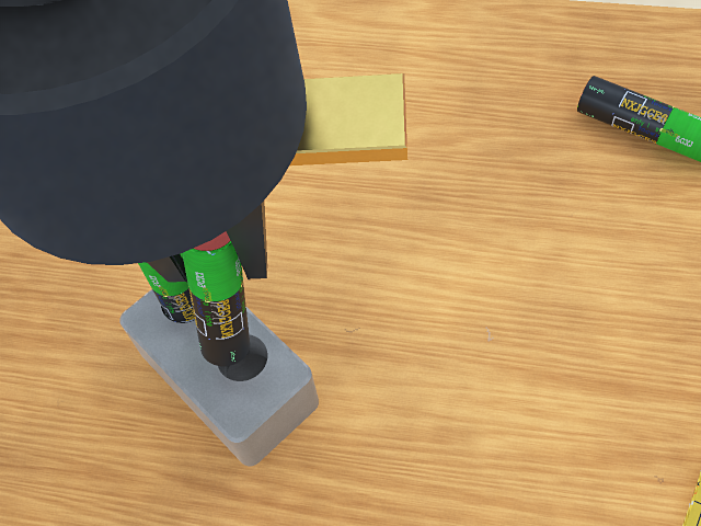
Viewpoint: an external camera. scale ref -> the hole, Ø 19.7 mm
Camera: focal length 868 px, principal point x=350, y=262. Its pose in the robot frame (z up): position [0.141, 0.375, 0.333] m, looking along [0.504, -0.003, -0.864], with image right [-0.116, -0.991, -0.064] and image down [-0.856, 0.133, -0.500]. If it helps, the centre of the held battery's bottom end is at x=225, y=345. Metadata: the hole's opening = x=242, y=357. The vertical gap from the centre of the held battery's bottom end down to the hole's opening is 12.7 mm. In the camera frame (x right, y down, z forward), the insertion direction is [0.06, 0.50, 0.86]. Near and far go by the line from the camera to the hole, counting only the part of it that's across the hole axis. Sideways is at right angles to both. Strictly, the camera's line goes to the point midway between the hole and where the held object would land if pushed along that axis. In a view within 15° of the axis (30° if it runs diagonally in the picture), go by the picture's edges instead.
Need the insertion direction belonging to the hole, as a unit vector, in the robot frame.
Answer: [0.00, 0.00, -1.00]
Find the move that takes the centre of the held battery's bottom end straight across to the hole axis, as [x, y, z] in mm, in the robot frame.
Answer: [0.4, -4.1, 0.0]
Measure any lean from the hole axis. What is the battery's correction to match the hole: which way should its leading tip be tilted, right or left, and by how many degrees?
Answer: Right, 8.6 degrees
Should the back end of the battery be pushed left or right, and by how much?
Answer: Left, 8.6°
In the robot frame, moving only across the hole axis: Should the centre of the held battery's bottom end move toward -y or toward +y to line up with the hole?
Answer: -y
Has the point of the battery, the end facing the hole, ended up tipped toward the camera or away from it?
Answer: Toward the camera
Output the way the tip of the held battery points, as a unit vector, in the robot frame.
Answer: [-0.14, 0.11, -0.98]
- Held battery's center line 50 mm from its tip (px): x=212, y=260
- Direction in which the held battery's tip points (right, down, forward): [-0.03, 0.63, 0.78]
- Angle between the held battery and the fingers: 13.1 degrees
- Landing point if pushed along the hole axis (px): x=231, y=359
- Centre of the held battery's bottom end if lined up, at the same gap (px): x=236, y=343
